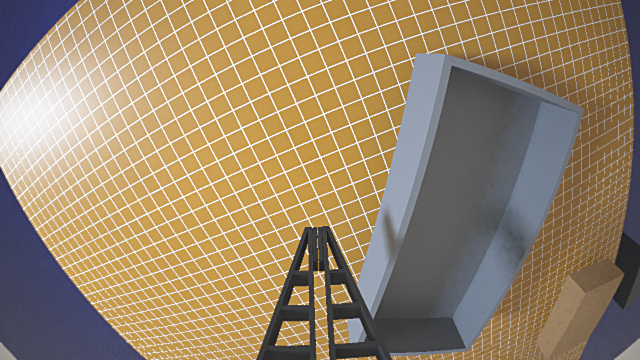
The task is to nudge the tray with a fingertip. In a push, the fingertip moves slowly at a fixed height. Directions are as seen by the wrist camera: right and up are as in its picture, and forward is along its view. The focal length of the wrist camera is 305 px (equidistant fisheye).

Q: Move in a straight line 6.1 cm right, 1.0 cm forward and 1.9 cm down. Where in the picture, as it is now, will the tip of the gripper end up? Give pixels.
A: [427, 260]

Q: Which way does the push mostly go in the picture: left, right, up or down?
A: right

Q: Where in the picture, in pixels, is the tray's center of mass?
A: [453, 229]

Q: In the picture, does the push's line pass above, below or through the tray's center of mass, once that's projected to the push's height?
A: Below it

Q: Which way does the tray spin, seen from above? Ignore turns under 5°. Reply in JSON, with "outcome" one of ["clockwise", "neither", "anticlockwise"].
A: {"outcome": "anticlockwise"}
